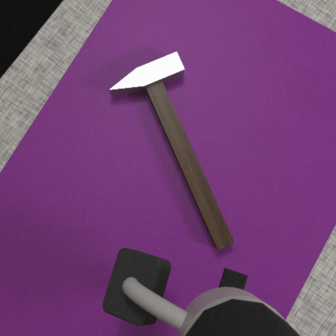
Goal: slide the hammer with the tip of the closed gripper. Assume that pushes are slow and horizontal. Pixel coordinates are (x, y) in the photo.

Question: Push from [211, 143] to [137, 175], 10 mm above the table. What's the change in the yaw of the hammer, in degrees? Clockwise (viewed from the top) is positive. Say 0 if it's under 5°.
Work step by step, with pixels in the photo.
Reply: In the photo, it goes mostly left.
The center of mass is at [156, 86].
The push's line passes below the center of mass.
Pushing left, below the center of mass, turns it clockwise.
Answer: 38
